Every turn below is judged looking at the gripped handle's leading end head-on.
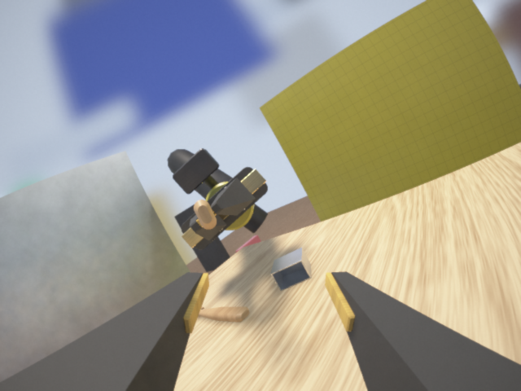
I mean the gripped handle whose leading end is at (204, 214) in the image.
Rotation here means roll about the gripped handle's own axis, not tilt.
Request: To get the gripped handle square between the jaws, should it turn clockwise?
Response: No
